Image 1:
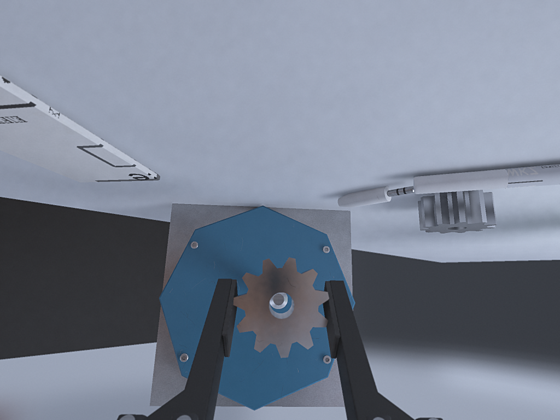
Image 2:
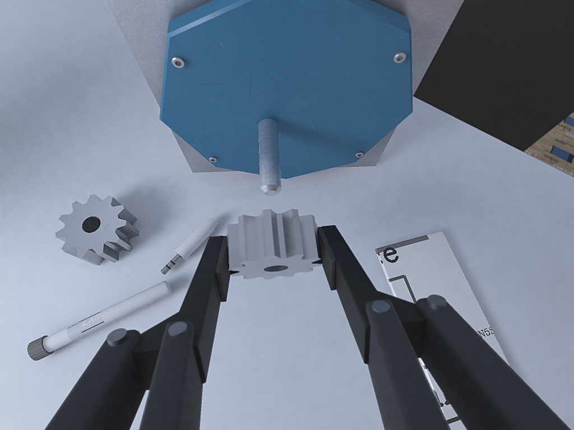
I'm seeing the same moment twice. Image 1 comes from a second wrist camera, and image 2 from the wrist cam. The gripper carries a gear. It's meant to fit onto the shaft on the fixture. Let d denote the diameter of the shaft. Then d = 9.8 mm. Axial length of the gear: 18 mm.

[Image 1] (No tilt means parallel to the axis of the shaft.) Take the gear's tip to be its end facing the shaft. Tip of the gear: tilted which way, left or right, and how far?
3° to the right
